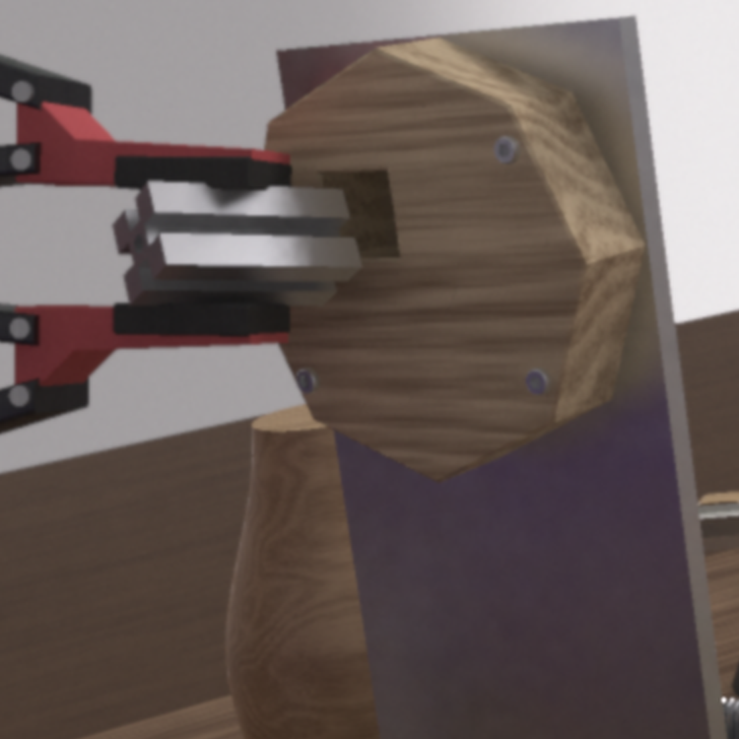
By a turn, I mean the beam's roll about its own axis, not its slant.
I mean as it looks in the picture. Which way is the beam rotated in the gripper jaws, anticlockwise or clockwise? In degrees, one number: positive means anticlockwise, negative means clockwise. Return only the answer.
27.3
